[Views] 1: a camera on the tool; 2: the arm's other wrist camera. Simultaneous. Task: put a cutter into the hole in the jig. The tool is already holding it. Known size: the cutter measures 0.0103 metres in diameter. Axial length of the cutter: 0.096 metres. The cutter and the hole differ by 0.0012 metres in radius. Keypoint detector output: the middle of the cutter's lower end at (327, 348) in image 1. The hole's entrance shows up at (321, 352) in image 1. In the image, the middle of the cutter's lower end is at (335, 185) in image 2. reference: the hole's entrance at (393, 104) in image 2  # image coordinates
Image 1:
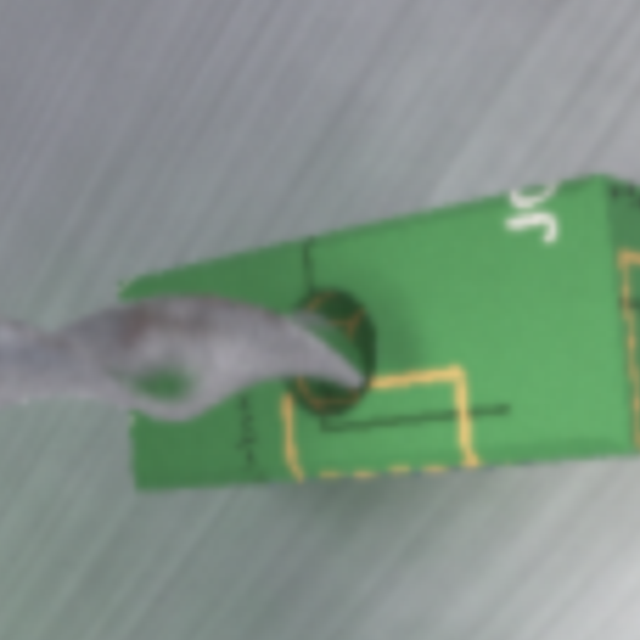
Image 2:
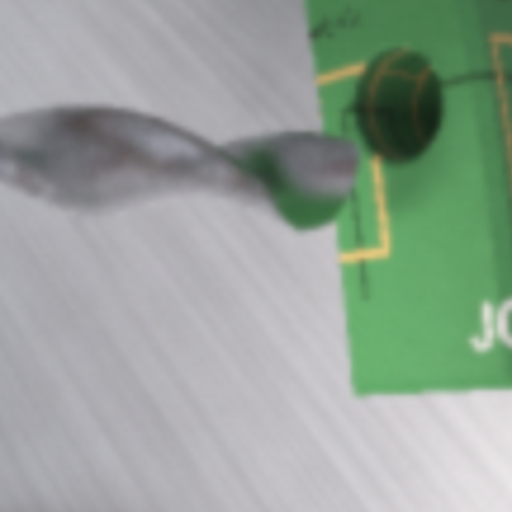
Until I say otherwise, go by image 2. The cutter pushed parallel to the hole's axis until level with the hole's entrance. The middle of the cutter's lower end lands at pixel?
(397, 184)

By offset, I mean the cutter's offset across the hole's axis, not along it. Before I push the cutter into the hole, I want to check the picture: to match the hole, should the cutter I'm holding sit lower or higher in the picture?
higher

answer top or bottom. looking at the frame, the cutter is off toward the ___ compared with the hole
bottom

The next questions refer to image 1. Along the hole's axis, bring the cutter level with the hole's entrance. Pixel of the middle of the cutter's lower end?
(394, 352)

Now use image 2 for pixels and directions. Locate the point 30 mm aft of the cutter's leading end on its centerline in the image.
(96, 162)

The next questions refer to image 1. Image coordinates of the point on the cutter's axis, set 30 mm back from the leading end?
(59, 365)

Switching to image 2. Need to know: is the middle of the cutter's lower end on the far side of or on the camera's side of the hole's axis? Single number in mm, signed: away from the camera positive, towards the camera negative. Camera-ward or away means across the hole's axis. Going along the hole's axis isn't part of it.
-0.6

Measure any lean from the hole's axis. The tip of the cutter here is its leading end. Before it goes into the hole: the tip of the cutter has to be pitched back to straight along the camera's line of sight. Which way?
Away from the lens

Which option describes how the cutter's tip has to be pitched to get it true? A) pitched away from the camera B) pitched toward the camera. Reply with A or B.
A

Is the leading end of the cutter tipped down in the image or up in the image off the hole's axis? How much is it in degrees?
Down, 4 degrees

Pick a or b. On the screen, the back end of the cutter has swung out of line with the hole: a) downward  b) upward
b

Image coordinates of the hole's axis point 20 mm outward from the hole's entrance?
(270, 97)

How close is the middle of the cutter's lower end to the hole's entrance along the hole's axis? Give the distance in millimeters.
10.6 mm
